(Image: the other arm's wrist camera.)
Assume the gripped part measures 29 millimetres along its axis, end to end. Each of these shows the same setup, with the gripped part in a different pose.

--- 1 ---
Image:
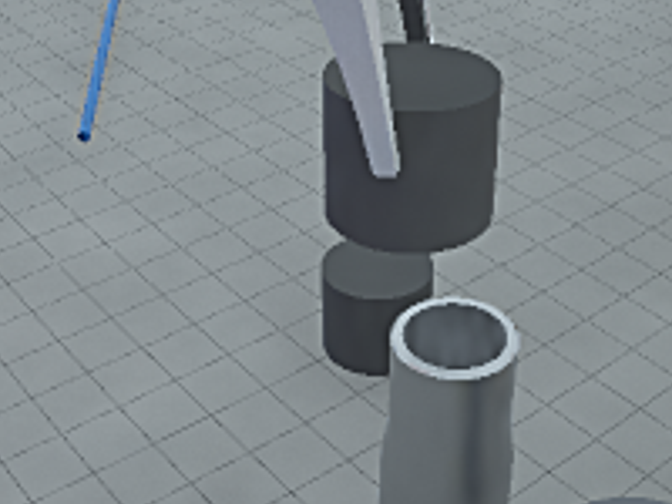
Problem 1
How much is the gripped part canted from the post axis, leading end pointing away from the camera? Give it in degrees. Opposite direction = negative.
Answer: -3.3
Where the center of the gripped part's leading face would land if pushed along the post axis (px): (405, 329)

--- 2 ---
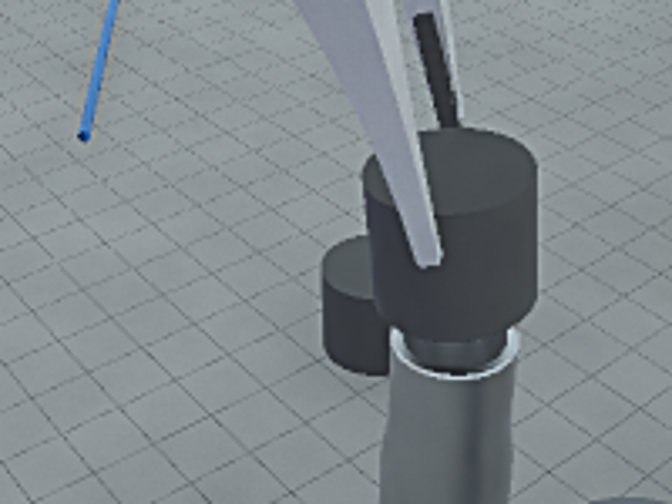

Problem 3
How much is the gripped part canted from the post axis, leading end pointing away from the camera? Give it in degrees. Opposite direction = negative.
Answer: -1.0
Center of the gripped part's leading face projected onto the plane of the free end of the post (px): (453, 341)

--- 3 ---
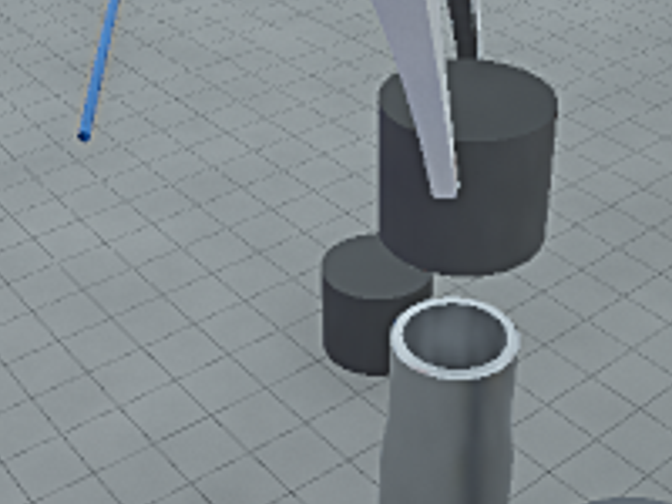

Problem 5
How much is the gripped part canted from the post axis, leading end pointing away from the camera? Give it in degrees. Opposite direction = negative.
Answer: 0.0
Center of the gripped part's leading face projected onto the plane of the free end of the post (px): (455, 335)

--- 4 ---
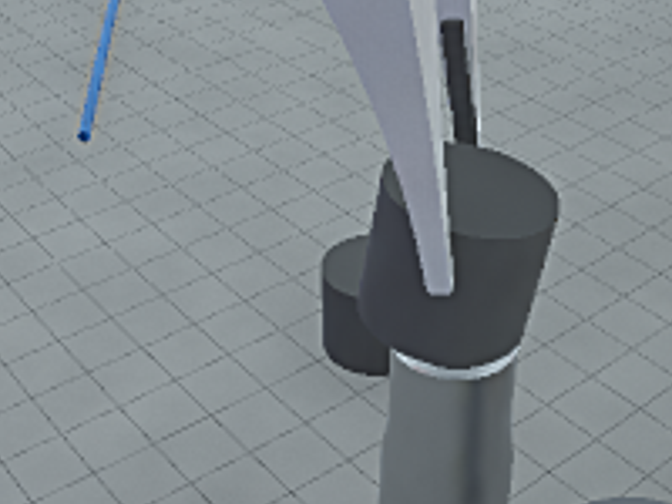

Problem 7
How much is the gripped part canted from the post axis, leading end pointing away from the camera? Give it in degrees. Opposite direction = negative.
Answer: -1.7
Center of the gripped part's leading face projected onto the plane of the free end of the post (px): (437, 369)

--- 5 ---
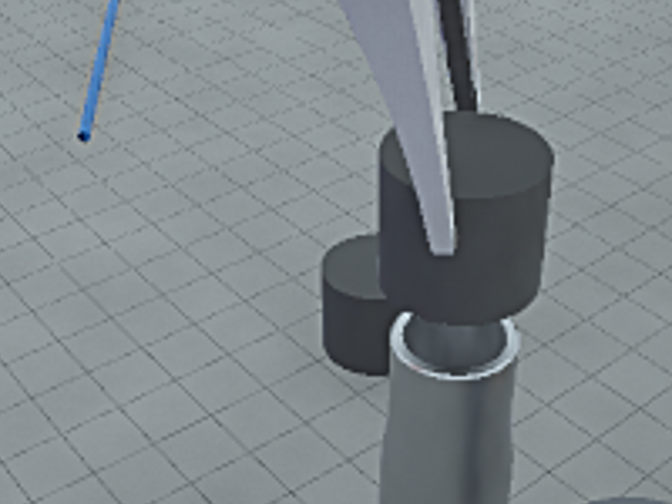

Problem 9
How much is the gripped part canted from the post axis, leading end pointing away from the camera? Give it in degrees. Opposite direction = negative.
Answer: -0.2
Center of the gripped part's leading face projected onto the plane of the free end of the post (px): (455, 335)
